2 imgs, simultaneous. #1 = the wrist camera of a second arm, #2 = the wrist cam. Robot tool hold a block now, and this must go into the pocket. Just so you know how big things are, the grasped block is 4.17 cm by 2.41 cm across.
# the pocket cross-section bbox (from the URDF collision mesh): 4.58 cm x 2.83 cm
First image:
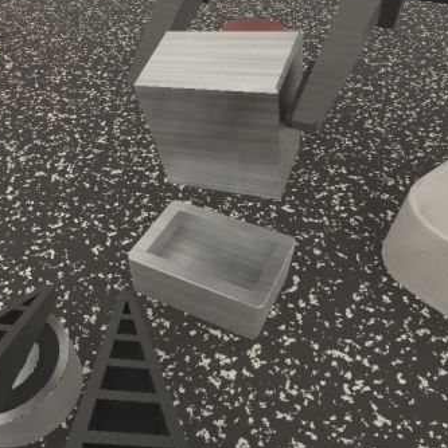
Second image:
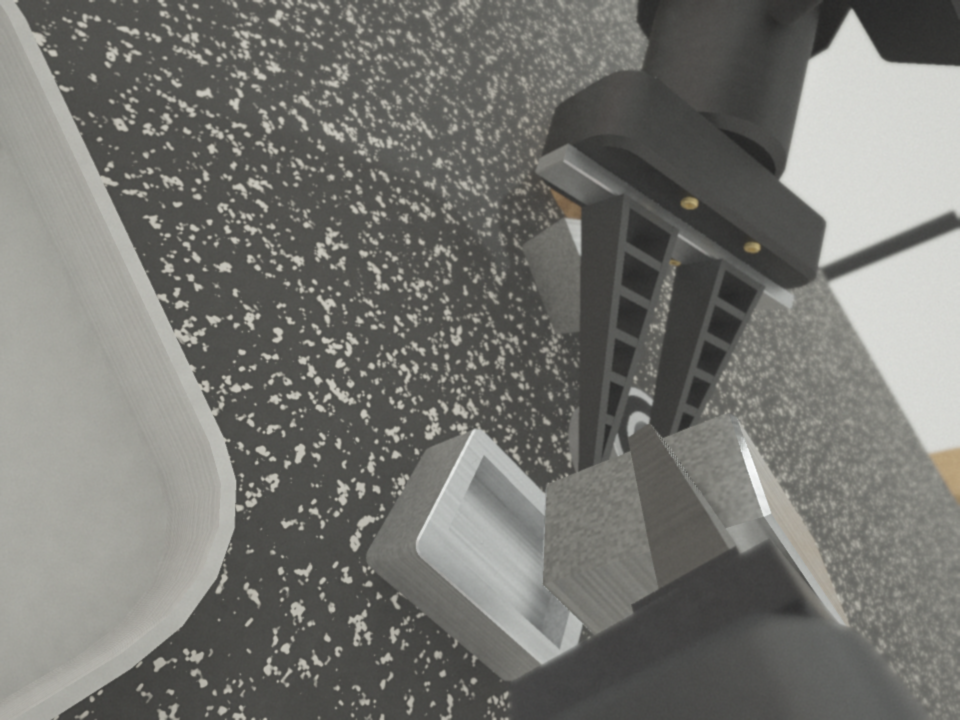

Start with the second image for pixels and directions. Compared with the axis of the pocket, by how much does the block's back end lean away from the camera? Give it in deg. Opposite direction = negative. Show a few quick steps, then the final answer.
If it were straight, the block would be seen about 53° from end-on
It's seen about 66° from end-on
Its back end leans 66 - 53 = 13° away from the camera, so its leading end points towards the camera
So: +13

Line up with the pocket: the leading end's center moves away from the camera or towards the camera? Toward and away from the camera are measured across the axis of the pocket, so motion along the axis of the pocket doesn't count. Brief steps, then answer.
The second image: leading end at (594, 586), pocket at (521, 550)
The first image: leading end at (233, 167), pocket at (212, 247)
Let g be the gap along the axis, d the offset away from the second image's camera, and s the offset downward in the second image
s ≈ 10.5 mm
In the second image it looks 14.0 mm out along the axis: 0.73 g + 0.68 d - 0.03 s = 14.0
In the first image it looks 6.4 mm across the axis (right is positive): -0.96 d - 0.27 s = 6.4
Solving: g = 28.6 mm, d = -9.6 mm
So: away

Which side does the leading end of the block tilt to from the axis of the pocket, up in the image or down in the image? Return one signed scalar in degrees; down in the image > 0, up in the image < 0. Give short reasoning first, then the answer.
Leading end at (594, 586)
30 mm back along its center line: (731, 546)
If it were straight, that would be at (727, 571)
The difference has a component of 23.1 px up in the image
At about 5.84 px/mm, that's 23.1 / 5.84 = 4.0 mm
Its back end leans asin(4.0 / 30) = 8° that way, so its leading end points down in the image
So: +8

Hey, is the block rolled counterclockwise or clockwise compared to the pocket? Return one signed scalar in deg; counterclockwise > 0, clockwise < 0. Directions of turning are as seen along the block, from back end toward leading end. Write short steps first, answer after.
Across its leading end, its midline runs from (592, 543) to (596, 637)
Matched to the pocket, that would run from (594, 545) to (594, 634)
So it's rolled about 5° counterclockwise
So: +5

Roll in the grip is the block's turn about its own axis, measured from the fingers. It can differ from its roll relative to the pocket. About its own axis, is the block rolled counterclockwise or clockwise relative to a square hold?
counterclockwise

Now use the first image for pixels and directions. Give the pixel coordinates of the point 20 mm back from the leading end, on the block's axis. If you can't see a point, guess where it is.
(226, 122)

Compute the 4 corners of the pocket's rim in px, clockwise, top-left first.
(179, 210), (278, 242), (252, 291), (145, 251)

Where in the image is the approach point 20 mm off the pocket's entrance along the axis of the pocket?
(213, 208)

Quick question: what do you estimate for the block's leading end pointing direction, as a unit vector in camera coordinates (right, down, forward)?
[0.22, 0.46, 0.86]

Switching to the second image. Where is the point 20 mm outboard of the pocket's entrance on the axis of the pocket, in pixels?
(580, 539)

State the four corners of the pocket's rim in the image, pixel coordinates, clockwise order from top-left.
(483, 454), (584, 556), (559, 649), (441, 542)

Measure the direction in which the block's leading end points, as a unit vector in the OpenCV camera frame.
[-0.79, 0.43, 0.43]

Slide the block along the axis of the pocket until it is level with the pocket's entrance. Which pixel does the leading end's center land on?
(501, 597)

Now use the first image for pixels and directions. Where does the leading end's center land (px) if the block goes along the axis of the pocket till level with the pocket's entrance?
(228, 226)

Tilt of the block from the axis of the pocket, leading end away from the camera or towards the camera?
away

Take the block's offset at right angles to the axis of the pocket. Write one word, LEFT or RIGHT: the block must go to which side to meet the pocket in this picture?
LEFT
